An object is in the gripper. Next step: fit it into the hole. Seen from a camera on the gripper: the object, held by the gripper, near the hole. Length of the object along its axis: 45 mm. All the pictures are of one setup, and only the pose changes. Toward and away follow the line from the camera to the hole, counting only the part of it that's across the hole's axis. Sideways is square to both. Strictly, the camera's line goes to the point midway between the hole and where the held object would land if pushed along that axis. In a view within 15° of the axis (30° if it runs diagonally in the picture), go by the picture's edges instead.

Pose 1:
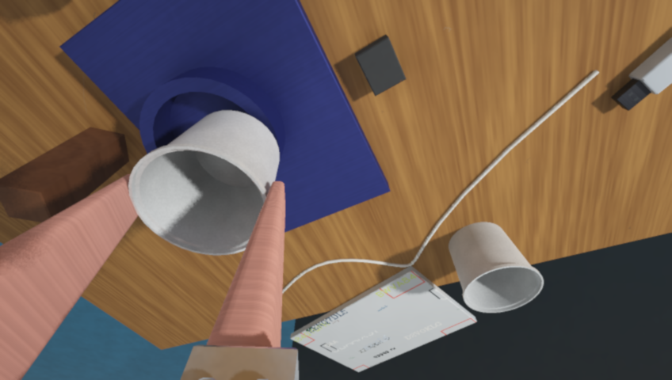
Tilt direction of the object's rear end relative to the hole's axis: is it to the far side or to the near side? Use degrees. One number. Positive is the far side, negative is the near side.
0
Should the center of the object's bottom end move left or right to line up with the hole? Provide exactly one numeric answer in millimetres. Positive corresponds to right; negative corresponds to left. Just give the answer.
-11
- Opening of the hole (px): (211, 147)
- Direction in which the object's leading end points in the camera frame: [0.00, -0.57, 0.82]

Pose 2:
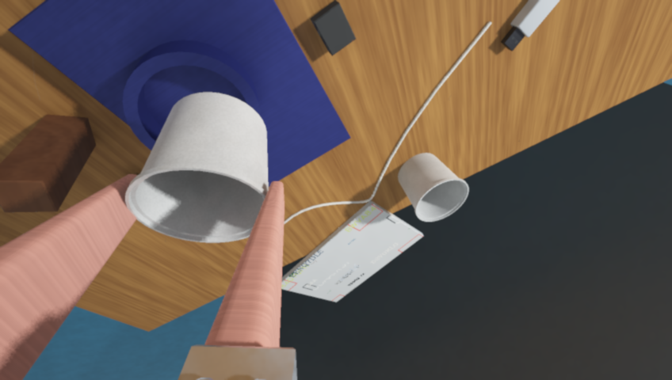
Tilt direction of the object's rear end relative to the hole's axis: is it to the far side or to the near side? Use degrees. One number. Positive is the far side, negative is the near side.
14
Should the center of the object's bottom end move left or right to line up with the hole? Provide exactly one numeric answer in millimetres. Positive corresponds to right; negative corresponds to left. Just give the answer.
-11
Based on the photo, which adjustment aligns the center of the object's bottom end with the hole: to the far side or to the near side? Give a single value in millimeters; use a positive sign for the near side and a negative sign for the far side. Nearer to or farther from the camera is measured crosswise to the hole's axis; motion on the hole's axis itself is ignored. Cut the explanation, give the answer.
-11
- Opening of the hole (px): (197, 117)
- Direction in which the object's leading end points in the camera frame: [-0.10, -0.80, 0.59]

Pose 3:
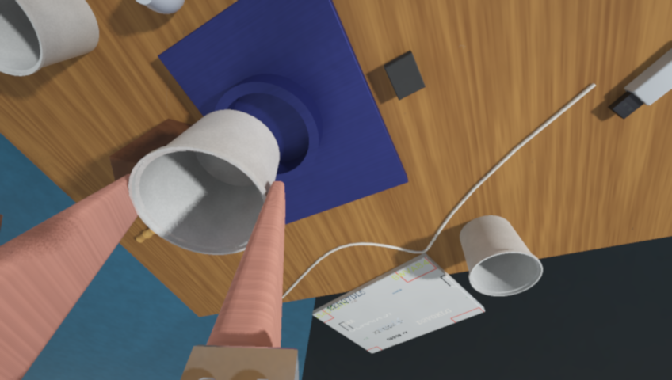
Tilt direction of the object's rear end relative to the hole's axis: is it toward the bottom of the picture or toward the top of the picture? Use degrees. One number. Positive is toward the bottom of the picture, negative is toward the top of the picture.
1
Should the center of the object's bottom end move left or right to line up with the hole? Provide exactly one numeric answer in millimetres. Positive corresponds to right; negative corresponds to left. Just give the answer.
1
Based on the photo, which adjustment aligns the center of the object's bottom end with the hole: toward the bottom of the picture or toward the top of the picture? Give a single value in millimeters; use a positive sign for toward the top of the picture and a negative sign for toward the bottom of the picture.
-11
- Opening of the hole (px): (265, 137)
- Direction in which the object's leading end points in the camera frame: [0.00, -0.58, 0.82]

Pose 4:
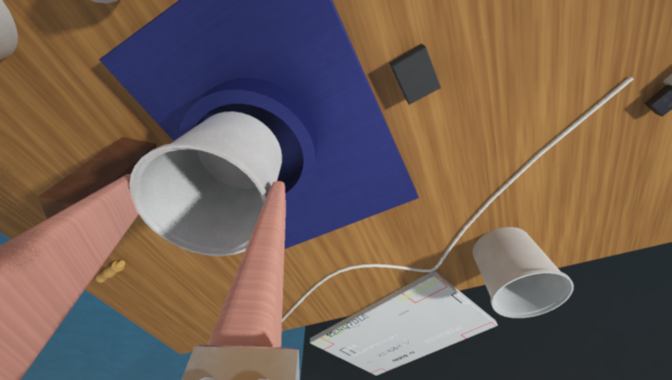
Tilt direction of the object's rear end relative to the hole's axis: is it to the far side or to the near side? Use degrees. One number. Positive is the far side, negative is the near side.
-1
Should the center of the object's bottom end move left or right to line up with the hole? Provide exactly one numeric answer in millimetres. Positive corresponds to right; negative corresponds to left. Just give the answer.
5
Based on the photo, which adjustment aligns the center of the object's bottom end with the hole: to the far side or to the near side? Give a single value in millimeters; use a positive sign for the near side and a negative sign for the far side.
-1
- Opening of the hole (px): (248, 157)
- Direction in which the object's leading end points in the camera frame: [0.03, -0.55, 0.84]

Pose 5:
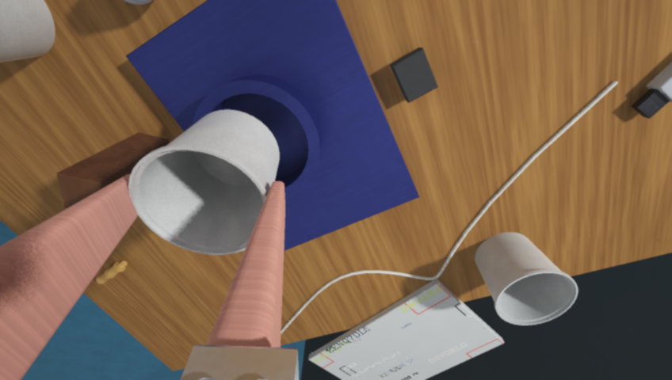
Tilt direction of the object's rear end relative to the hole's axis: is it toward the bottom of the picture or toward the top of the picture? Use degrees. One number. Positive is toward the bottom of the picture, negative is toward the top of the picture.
6
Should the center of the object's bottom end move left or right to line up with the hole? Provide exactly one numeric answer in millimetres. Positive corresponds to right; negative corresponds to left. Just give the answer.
6
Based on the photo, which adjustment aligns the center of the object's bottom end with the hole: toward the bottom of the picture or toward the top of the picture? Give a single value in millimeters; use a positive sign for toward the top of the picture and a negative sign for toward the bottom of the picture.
-2
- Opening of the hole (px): (256, 147)
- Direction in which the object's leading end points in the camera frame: [0.00, -0.58, 0.82]

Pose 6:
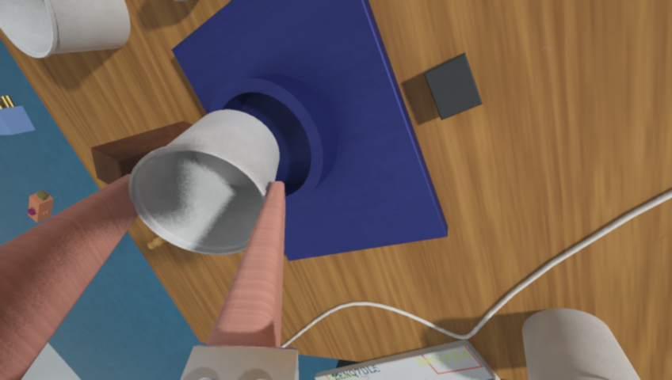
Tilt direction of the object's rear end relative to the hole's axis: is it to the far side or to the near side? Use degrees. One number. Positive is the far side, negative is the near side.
-14
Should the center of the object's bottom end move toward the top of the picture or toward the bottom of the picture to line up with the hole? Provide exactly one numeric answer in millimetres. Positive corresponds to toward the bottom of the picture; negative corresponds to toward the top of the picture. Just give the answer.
5
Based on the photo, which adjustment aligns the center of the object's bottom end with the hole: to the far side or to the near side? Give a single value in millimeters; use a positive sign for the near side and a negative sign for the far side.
7
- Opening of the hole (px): (261, 148)
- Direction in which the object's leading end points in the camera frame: [0.00, -0.58, 0.82]

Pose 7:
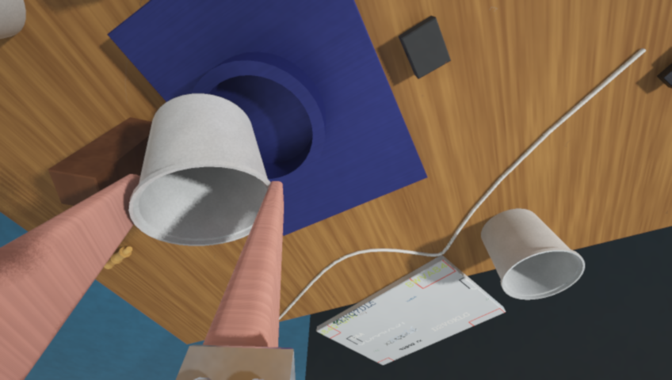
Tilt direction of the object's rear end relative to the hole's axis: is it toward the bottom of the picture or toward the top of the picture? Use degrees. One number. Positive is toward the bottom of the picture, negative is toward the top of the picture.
17
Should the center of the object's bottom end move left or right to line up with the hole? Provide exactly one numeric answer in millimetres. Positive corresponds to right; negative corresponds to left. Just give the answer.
21
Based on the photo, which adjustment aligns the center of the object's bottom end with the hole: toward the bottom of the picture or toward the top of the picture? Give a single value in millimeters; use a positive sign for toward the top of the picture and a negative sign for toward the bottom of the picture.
-4
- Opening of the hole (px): (257, 132)
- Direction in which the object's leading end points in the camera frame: [-0.30, -0.76, 0.57]
